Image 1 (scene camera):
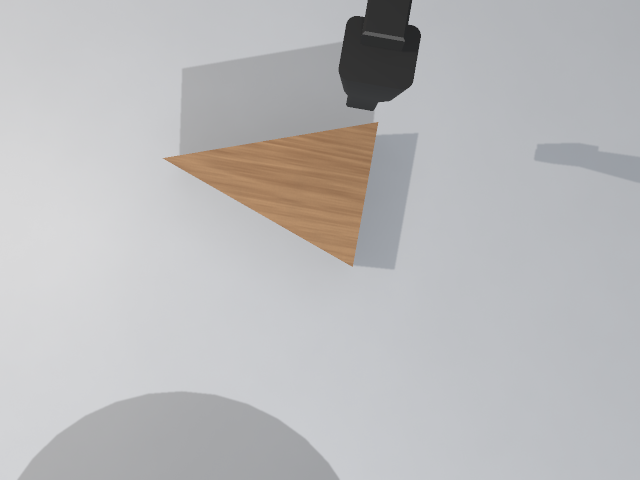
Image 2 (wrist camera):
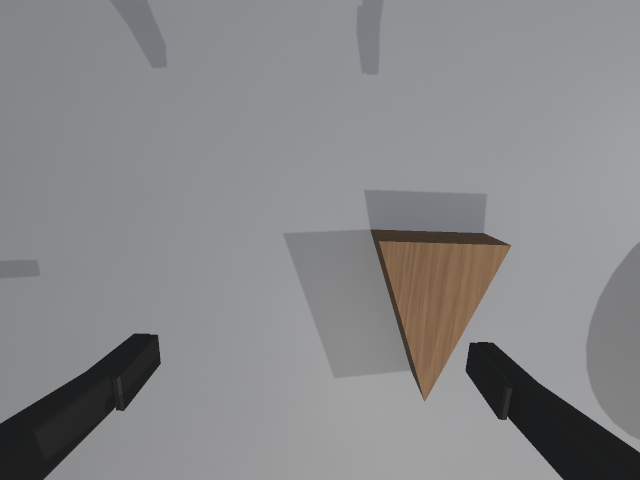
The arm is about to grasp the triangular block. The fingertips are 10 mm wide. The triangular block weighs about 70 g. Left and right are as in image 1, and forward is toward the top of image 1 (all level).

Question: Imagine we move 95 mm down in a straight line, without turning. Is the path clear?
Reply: No.
